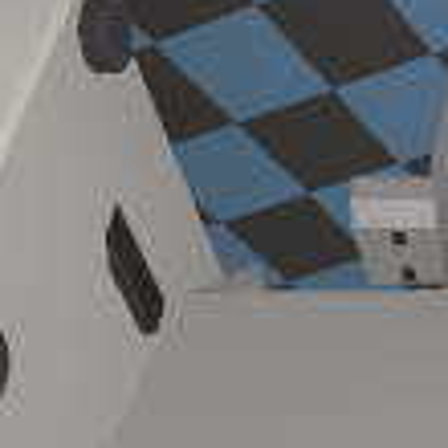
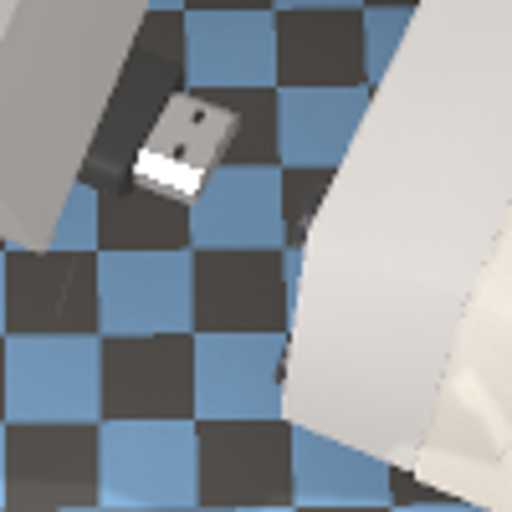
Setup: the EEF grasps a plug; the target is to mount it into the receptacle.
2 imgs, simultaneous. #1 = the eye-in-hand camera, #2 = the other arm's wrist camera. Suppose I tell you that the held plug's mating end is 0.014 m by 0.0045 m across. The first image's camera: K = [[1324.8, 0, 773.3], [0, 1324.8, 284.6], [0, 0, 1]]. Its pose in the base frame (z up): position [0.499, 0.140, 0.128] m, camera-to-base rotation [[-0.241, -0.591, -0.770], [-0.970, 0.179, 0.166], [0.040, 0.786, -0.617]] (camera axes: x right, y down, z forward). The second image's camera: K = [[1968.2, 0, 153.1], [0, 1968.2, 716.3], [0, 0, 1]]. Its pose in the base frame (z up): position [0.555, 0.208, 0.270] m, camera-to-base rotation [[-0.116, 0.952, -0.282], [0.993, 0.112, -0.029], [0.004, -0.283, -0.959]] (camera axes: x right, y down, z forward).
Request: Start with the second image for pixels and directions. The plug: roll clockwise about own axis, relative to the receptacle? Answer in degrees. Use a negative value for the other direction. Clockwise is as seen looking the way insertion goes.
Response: -4.9
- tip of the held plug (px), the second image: (218, 156)
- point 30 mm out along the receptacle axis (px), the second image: (155, 105)
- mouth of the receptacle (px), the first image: (134, 278)
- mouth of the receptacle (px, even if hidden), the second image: (367, 190)

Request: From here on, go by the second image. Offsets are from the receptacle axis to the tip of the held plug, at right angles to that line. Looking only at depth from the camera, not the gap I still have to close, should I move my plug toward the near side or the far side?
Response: Toward the near side.

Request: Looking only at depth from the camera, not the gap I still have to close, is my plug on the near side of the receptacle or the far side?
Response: It's on the far side.
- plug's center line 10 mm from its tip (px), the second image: (149, 129)

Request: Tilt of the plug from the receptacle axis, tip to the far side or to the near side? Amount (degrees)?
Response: near side, 1.4°
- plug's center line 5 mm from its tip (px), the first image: (413, 237)
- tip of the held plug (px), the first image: (362, 238)

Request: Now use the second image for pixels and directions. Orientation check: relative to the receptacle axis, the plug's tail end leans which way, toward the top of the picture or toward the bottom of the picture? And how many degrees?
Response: down, 0.8°
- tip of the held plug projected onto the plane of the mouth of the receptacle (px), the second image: (362, 214)
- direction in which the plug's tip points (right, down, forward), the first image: [-1.00, 0.01, -0.10]
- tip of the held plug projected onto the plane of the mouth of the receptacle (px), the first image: (146, 235)
